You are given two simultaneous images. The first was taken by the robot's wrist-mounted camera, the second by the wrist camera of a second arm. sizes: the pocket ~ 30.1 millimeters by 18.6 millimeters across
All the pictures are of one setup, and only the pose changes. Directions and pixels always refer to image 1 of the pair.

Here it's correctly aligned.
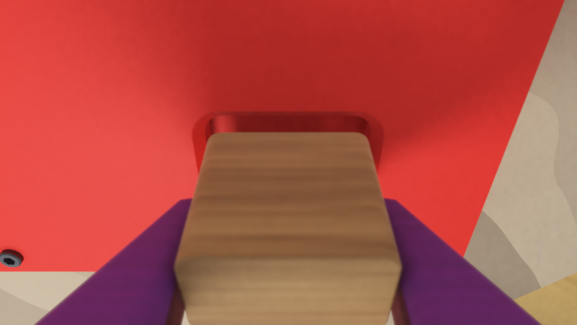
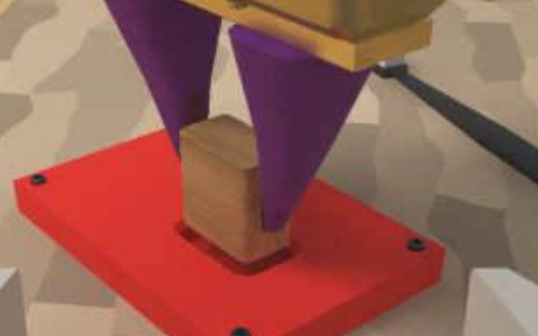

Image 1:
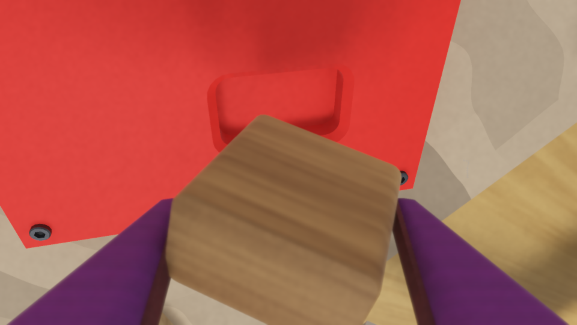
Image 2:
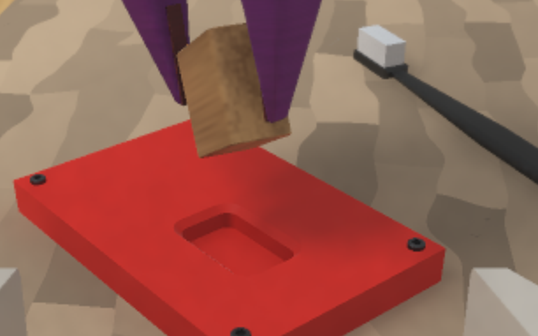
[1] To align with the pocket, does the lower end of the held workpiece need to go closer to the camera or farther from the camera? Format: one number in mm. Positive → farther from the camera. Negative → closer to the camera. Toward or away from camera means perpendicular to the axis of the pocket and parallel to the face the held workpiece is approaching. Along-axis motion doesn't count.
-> 1.9

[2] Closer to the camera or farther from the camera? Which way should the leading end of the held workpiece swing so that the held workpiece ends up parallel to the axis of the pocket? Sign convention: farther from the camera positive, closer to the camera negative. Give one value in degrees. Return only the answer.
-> -20.3

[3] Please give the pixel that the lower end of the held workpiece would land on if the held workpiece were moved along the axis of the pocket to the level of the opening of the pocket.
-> [285, 104]
